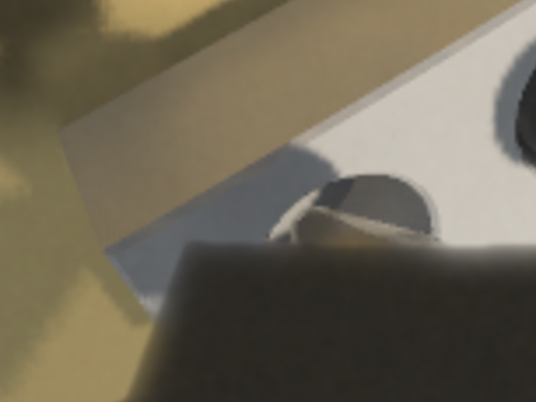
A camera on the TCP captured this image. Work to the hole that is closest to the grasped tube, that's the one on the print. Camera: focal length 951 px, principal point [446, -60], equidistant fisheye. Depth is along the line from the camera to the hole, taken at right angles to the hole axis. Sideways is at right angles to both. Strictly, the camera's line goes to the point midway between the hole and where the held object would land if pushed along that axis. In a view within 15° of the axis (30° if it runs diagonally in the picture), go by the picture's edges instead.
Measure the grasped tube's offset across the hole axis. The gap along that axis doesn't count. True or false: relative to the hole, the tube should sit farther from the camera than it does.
True
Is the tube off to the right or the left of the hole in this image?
The left
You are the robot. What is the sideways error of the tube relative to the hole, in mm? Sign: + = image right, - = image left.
-1.1 mm
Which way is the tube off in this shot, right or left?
It's off to the left.
